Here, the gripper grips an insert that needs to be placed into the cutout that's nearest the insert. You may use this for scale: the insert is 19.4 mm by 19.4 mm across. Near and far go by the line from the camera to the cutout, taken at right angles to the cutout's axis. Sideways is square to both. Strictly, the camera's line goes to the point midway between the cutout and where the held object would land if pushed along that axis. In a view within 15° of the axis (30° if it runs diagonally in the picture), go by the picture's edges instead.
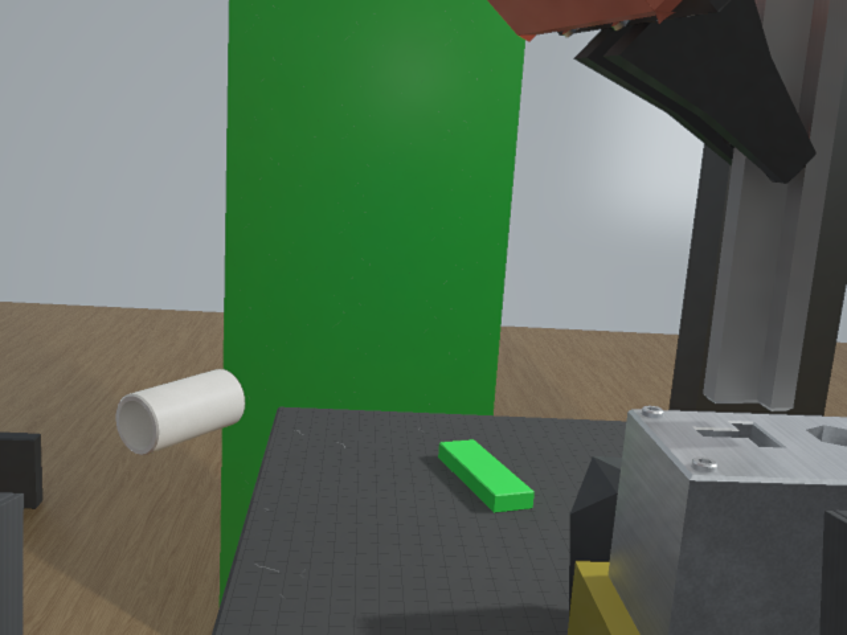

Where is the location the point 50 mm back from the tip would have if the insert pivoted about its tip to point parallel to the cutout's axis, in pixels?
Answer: (767, 220)
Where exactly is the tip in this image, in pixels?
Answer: (740, 400)
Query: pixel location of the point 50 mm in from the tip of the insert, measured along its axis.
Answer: (765, 220)
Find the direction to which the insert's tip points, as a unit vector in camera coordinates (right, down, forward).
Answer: [-0.04, 0.97, 0.24]
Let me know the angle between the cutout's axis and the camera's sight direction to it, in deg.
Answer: 72°
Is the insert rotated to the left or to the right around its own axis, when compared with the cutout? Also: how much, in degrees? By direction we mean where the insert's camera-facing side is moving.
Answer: Right, 6°
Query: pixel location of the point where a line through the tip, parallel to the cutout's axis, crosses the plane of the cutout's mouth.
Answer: (735, 432)
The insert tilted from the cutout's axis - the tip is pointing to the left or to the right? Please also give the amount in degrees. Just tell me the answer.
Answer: Right, 1°
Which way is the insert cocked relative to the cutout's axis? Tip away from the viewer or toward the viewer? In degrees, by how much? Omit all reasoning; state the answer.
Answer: Away, 1°
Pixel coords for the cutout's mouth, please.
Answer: (734, 432)
